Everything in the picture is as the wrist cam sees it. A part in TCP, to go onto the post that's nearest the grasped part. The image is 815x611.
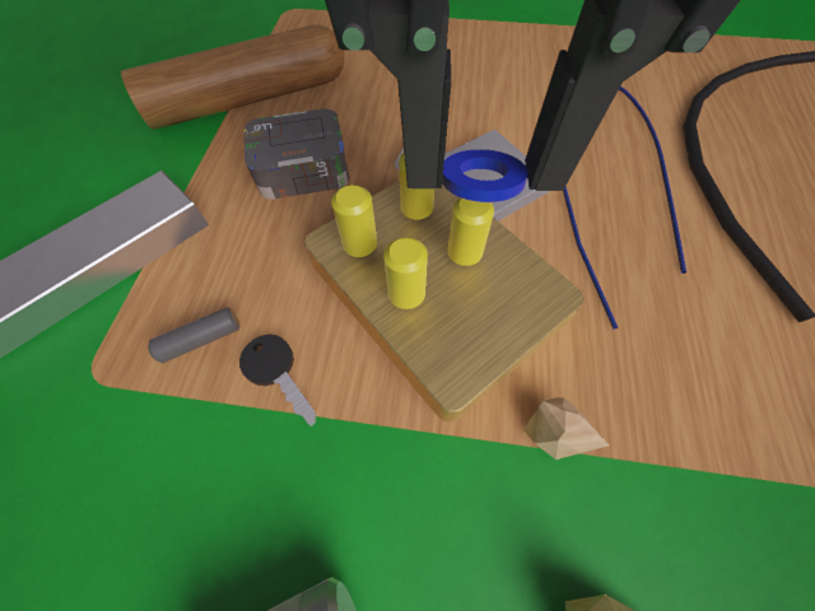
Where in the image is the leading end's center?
[482, 180]

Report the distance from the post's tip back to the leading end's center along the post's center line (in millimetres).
13

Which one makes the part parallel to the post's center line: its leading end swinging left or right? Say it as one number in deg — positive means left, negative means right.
3

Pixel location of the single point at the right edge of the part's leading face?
[525, 184]

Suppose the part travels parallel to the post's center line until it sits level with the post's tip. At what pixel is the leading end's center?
[476, 206]

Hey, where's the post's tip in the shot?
[474, 205]

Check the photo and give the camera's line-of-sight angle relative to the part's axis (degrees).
62

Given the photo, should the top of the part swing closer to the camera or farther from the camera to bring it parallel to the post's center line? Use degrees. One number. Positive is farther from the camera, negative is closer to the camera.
-15

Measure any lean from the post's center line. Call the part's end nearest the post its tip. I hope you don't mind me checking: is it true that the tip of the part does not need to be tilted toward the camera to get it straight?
Yes

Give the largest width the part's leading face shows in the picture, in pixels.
84

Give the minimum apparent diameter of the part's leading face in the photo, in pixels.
42

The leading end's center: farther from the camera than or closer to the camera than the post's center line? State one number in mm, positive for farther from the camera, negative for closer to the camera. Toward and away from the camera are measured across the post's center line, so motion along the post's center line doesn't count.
-1

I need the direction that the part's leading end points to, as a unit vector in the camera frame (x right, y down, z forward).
[0.01, 0.69, 0.73]
